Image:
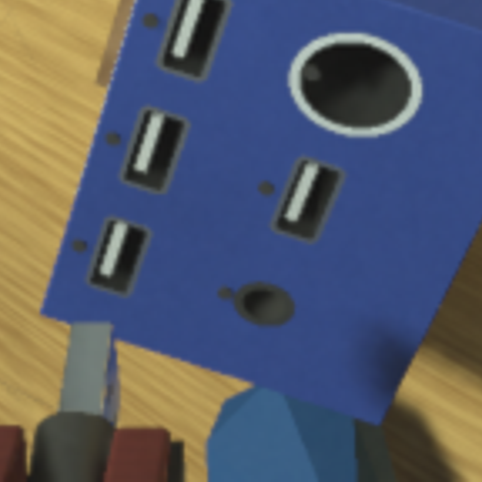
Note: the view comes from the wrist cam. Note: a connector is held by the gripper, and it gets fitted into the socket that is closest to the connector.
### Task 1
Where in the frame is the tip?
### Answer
(96, 359)
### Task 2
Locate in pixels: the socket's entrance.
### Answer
(154, 150)
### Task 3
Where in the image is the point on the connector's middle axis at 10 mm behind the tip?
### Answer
(84, 446)
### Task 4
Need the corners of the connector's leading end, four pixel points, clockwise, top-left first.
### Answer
(70, 321), (113, 321), (121, 395), (80, 394)
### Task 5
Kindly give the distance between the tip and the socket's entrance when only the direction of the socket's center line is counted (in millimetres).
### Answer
32 mm
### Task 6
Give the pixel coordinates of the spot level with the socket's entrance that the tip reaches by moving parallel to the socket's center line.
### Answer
(157, 143)
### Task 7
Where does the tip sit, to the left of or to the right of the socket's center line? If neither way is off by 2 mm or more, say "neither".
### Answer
neither
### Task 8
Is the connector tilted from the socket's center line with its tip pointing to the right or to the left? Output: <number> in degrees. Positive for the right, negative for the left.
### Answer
-7
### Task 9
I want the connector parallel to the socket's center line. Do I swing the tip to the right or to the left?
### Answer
right
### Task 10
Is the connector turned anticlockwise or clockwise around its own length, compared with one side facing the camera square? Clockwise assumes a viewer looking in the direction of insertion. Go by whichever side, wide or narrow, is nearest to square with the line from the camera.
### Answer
anticlockwise
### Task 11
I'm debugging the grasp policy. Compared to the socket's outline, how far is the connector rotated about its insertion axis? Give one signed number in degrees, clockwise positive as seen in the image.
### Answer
-17°
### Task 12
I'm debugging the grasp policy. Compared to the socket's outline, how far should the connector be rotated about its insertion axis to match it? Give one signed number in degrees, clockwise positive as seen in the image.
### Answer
17°
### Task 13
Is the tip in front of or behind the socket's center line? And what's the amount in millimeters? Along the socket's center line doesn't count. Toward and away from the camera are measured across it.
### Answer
in front, 1 mm
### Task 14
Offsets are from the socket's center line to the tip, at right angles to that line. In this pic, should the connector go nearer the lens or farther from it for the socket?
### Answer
Farther
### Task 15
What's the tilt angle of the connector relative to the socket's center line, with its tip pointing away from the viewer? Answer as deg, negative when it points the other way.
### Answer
-1
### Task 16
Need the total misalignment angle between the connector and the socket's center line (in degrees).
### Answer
7 degrees
